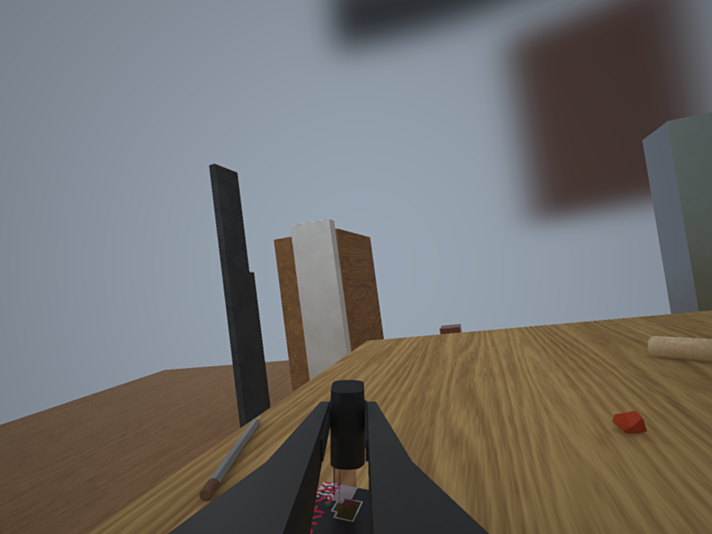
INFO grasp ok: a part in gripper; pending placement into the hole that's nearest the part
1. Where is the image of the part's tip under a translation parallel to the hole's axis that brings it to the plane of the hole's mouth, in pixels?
[347, 508]
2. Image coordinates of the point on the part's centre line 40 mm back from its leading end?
[347, 396]
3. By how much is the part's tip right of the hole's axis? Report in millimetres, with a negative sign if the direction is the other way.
-0.4
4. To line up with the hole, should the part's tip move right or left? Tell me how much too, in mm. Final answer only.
Right, 0.4 mm
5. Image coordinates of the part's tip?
[347, 496]
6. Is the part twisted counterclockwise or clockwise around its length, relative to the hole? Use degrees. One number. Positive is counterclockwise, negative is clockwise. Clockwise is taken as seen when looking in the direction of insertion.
16
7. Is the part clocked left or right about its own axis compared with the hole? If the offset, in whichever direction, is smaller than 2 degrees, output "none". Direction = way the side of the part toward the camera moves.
Right
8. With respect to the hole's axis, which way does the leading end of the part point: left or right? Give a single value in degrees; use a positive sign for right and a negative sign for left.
1
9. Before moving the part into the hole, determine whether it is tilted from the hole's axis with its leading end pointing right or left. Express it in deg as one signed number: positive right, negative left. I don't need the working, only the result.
1
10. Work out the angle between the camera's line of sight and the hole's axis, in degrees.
57 degrees
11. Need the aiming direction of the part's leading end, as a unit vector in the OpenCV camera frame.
[0.00, 1.00, 0.00]
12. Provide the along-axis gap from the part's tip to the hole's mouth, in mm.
4.8 mm
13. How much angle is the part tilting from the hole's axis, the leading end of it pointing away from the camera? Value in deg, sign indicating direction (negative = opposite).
0
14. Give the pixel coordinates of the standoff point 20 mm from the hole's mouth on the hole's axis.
[349, 459]
